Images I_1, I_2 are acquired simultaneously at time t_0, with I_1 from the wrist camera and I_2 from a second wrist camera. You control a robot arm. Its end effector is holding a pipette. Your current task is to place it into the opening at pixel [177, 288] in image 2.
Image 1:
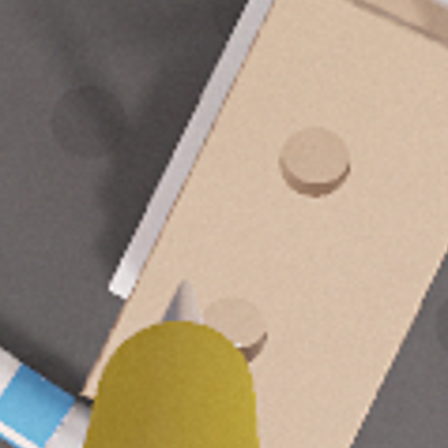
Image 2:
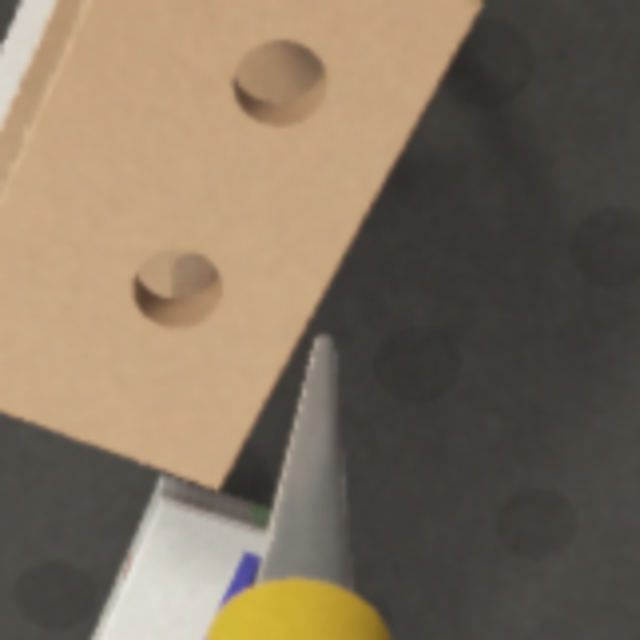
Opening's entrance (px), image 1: (315, 162)
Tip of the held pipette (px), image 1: (184, 288)
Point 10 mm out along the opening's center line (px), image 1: (311, 180)
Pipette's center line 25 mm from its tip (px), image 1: (180, 346)
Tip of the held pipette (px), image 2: (324, 342)
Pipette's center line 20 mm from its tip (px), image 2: (314, 471)
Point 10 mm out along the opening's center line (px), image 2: (177, 331)
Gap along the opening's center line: 28 mm
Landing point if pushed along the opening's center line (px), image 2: (307, 218)
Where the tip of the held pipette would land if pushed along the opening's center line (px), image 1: (211, 220)
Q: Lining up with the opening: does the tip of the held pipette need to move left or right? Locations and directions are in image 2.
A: Left
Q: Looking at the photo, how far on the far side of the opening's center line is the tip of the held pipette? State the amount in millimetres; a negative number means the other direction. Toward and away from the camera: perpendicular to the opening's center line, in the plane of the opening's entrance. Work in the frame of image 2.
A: -7
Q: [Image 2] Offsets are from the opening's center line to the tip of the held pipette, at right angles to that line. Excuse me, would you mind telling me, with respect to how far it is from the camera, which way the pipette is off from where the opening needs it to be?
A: Too near the camera
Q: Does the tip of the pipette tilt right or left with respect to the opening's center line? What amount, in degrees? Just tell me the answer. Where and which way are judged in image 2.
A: 6 degrees right
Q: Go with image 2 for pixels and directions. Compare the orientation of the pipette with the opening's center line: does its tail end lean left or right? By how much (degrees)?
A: 6 degrees left
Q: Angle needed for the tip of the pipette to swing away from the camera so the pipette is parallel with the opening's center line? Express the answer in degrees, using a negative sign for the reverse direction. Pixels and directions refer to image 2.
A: 4
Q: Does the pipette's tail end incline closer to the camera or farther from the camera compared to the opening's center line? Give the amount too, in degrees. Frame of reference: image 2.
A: 4 degrees farther
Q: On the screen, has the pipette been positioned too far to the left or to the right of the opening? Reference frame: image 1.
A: It has been positioned too far to the left.
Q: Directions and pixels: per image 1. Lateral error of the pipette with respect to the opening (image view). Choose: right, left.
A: Left
